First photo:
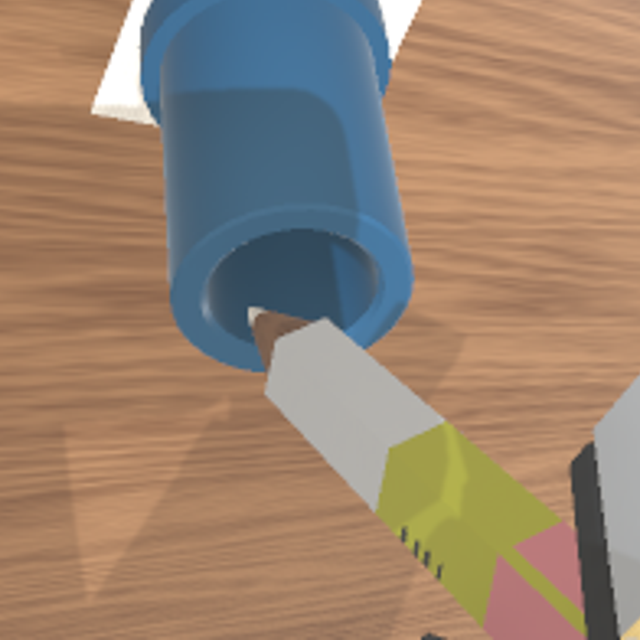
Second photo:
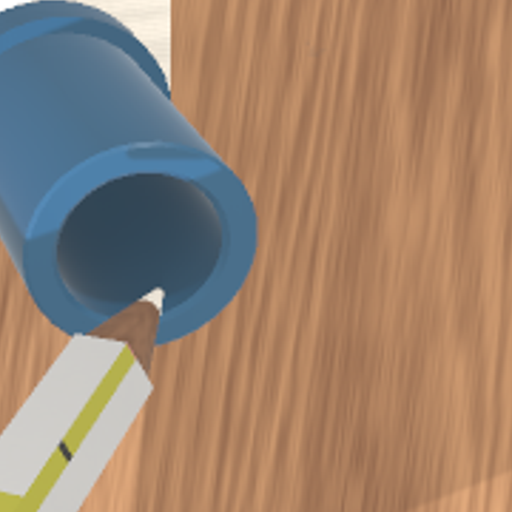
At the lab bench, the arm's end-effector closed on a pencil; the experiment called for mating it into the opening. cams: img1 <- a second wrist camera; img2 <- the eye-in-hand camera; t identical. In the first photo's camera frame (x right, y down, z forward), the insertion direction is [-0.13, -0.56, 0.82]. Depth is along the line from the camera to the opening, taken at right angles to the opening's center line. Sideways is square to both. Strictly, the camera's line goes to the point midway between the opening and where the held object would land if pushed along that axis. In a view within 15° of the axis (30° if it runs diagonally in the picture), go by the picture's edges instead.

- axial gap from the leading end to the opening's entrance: 0.0020 m

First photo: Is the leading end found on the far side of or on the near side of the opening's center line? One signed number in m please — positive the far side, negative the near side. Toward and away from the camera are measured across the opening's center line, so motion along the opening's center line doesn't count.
-0.0005
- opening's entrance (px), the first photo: [293, 294]

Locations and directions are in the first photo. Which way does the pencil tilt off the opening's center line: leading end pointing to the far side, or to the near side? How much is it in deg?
30.4° to the far side

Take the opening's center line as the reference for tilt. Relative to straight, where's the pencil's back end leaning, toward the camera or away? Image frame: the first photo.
It's leaning toward the camera.
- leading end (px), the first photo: [252, 312]

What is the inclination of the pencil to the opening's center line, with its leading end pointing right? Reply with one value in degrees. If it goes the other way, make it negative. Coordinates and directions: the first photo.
-15.5

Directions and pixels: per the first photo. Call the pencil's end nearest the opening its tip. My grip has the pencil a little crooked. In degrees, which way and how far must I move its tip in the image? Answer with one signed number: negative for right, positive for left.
-15.5°
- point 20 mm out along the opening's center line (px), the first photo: [314, 472]
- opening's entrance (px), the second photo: [141, 250]
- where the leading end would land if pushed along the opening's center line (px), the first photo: [250, 296]
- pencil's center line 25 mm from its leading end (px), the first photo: [341, 397]
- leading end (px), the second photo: [158, 293]
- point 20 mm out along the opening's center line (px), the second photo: [214, 355]
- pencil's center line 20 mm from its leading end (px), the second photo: [95, 387]
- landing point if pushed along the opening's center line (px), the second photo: [152, 283]

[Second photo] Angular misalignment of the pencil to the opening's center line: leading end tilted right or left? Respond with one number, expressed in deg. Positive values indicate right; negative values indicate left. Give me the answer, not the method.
27.3

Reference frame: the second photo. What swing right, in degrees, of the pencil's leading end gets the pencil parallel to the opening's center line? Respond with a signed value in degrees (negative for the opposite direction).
-27.3
